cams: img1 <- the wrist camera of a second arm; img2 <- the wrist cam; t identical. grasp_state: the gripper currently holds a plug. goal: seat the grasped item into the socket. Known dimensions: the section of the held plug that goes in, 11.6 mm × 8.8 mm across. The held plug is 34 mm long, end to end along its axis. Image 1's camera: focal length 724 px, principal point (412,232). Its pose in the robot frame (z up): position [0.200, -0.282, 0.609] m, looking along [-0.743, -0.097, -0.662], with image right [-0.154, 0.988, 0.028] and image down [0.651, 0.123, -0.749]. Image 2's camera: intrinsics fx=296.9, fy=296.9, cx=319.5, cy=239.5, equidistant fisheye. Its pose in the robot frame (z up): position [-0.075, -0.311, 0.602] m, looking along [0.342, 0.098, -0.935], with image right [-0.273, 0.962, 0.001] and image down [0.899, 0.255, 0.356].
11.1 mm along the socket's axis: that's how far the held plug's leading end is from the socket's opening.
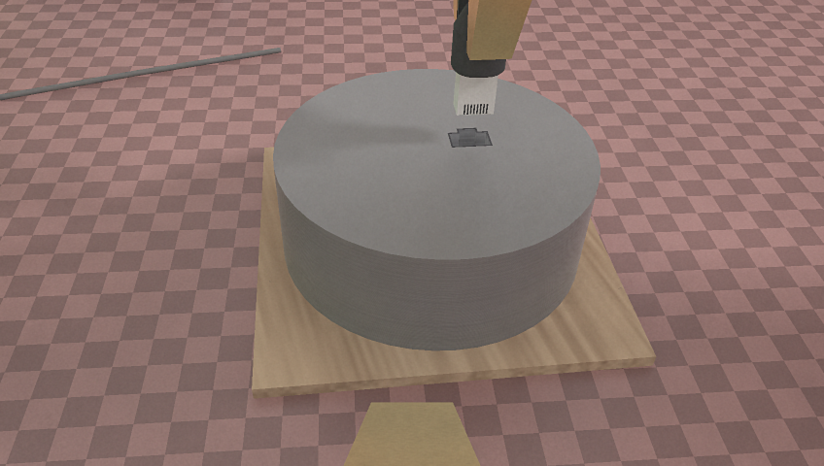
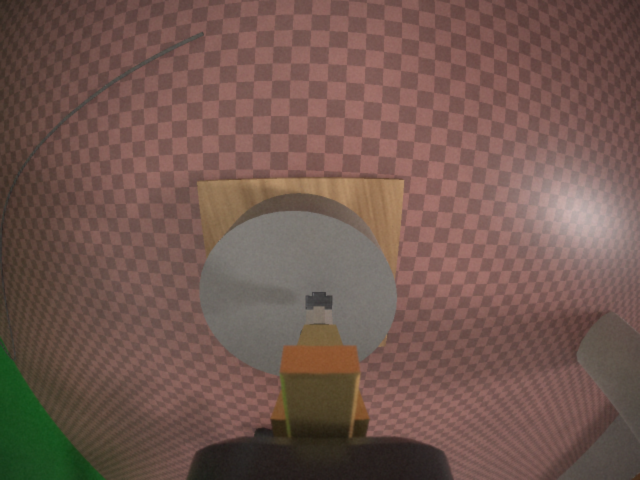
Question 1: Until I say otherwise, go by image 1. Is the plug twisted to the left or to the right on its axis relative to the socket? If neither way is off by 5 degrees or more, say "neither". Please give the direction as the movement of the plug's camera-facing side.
neither
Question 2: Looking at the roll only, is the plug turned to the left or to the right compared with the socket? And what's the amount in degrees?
0 degrees
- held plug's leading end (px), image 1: (473,109)
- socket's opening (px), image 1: (469,139)
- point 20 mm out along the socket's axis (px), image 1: (475,84)
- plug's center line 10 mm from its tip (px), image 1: (476,81)
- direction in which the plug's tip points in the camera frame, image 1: [-0.03, 0.75, 0.66]
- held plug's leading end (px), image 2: (319,315)
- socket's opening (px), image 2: (318,302)
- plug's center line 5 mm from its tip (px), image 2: (319,322)
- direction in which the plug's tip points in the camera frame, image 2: [-0.01, -0.36, 0.93]
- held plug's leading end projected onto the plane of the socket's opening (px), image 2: (319,302)
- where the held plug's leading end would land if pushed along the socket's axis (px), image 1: (470,139)
